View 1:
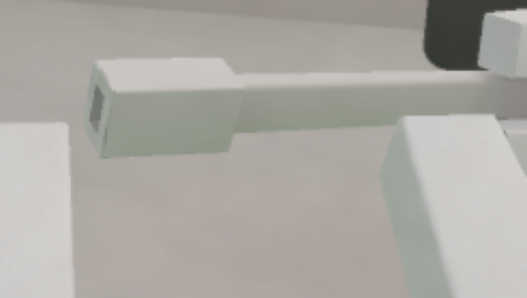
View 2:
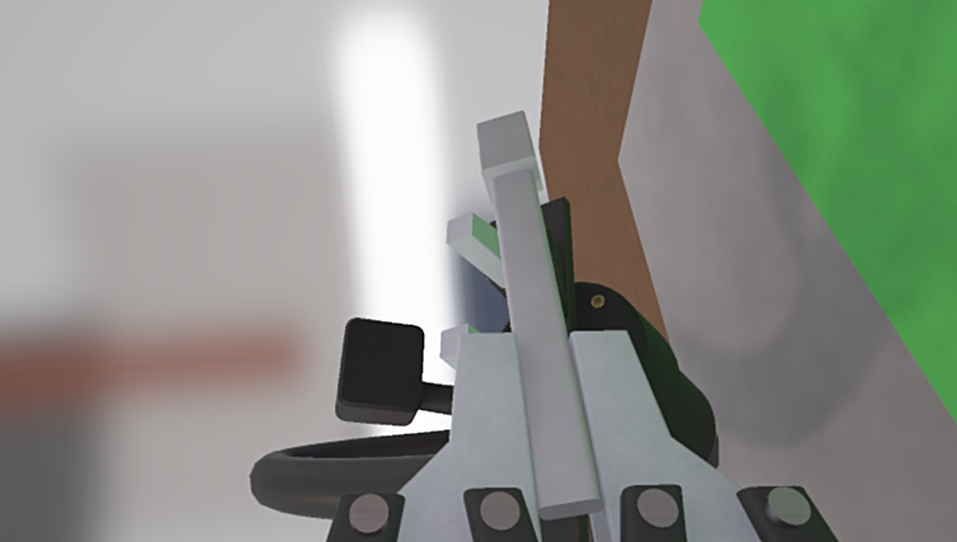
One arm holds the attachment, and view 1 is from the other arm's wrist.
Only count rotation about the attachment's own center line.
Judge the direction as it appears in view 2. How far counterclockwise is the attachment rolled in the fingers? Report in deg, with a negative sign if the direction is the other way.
17.2
